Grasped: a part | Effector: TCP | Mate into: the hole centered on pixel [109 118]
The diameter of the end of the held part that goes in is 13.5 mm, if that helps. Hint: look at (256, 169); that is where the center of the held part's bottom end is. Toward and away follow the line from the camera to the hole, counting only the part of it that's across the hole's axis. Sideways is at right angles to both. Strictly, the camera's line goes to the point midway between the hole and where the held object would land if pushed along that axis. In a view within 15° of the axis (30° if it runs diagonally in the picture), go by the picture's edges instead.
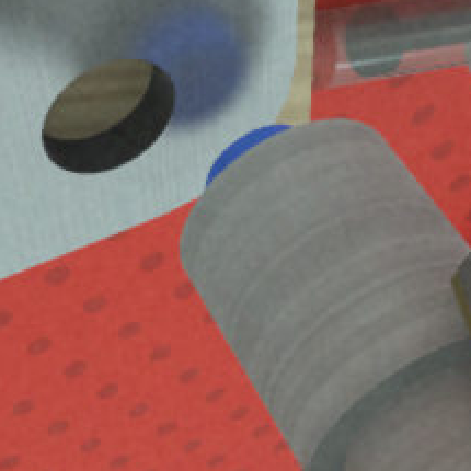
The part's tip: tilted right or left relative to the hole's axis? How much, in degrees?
0.0 degrees

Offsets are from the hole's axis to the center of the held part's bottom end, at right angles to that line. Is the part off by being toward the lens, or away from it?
Away from the lens, 13 mm.

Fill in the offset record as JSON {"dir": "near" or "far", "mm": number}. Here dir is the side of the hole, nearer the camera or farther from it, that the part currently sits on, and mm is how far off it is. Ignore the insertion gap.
{"dir": "far", "mm": 13}
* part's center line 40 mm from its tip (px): (447, 446)
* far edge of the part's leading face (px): (272, 197)
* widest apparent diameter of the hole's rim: 141 px
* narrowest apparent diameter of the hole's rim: 96 px
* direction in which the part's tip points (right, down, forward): [-0.37, -0.75, 0.55]

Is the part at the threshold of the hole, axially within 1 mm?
no
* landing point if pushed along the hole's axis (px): (228, 127)
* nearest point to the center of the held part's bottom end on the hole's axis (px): (136, 163)
